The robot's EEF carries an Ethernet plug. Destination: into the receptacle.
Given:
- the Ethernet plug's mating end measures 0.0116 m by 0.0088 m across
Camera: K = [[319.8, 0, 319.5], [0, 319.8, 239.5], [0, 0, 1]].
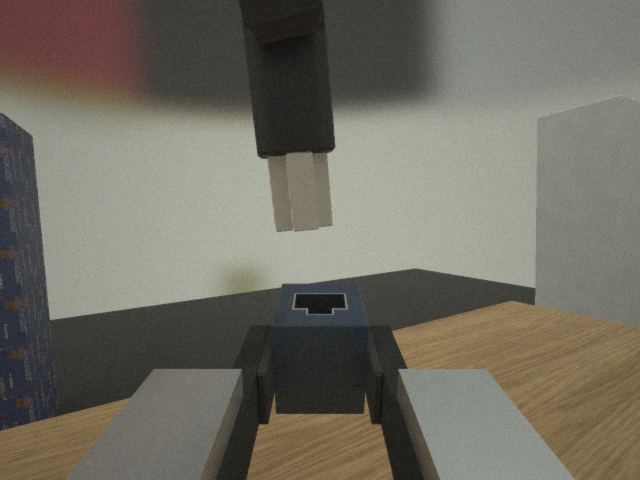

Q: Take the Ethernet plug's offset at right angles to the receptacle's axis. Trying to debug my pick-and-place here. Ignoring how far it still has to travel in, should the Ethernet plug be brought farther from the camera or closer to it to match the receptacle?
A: Farther
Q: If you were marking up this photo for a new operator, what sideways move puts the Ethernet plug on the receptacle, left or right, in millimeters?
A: Right, 3.7 mm
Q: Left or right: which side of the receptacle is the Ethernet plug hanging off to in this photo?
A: left
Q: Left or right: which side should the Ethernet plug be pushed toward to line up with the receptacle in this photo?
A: right
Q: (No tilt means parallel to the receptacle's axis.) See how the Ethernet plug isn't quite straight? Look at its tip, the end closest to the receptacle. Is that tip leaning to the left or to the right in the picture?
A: Right
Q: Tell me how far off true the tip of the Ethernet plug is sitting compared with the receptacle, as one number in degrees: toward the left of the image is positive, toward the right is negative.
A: -5°
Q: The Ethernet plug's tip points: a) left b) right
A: b
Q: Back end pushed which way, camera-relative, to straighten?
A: Toward the camera.
